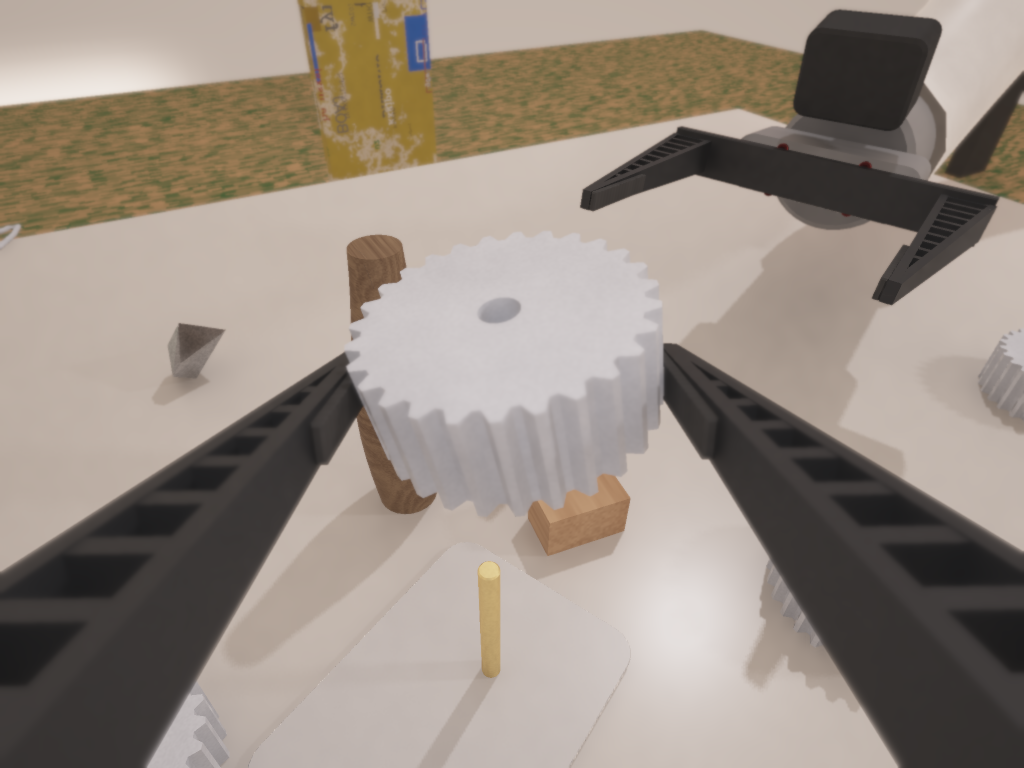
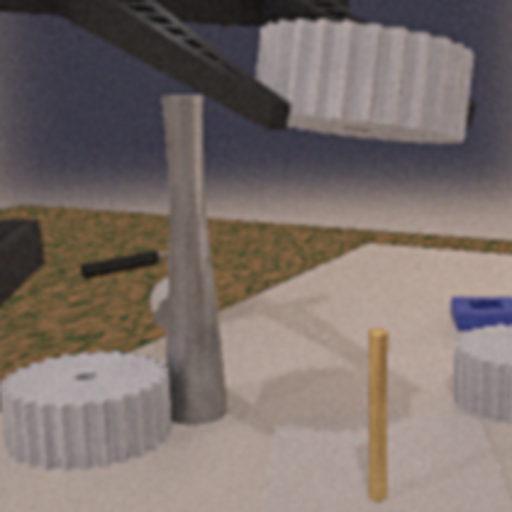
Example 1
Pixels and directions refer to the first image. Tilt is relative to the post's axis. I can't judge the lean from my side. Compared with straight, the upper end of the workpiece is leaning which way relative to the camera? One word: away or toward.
toward
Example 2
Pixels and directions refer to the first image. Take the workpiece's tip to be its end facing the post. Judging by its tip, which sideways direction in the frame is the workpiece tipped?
Right
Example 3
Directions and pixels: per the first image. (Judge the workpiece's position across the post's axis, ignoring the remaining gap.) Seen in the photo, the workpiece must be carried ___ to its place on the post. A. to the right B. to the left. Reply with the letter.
B
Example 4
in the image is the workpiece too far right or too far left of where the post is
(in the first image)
too far right
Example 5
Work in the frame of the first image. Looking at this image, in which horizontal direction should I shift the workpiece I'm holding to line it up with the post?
To the left.
